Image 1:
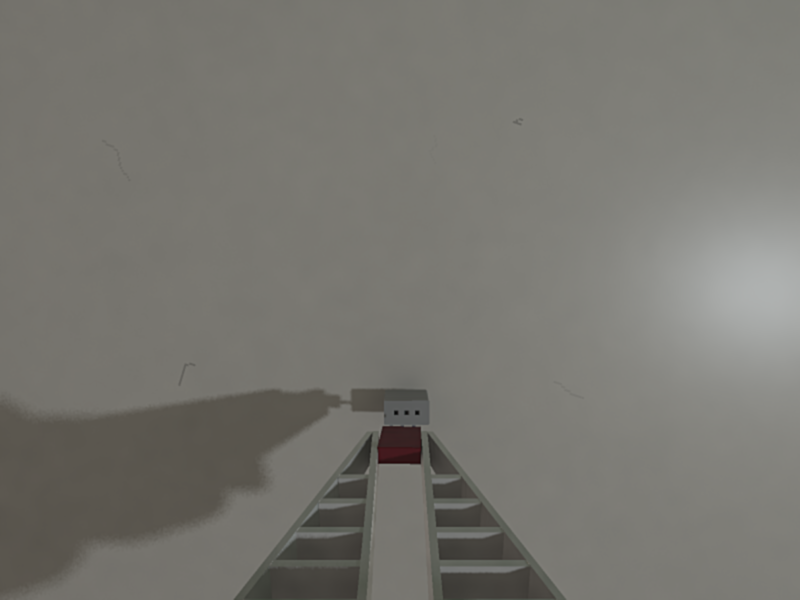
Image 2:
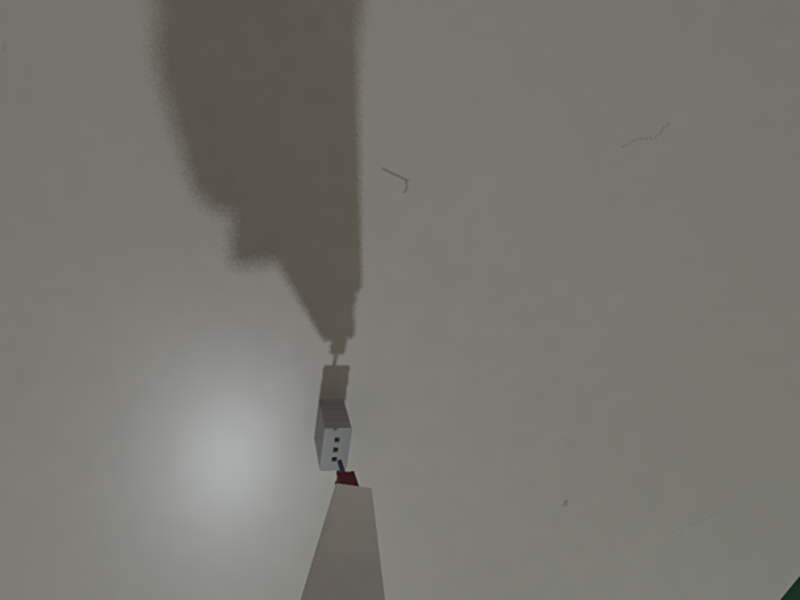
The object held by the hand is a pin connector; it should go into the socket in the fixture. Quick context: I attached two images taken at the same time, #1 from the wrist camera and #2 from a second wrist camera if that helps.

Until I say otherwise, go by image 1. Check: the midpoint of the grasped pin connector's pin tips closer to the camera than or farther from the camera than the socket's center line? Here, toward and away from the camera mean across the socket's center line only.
farther
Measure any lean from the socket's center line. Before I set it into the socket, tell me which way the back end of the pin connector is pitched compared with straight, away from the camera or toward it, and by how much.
Toward the camera by 2°
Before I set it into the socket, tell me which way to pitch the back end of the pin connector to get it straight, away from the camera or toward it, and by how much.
Away from the camera by 2°
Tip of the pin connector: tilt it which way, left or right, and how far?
2° to the left
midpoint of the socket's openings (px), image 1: [406, 412]
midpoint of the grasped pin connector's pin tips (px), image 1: [402, 427]
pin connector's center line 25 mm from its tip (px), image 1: [399, 451]
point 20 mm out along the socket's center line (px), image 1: [407, 430]
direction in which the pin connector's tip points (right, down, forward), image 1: [0.03, -0.04, 1.00]
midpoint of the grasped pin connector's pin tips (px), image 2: [338, 471]
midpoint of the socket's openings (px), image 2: [335, 449]
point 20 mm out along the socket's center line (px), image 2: [345, 495]
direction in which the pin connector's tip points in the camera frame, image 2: [-0.28, -0.35, 0.90]
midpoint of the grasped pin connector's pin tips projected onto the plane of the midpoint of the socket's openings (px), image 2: [332, 445]
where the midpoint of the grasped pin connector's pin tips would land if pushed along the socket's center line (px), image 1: [402, 416]
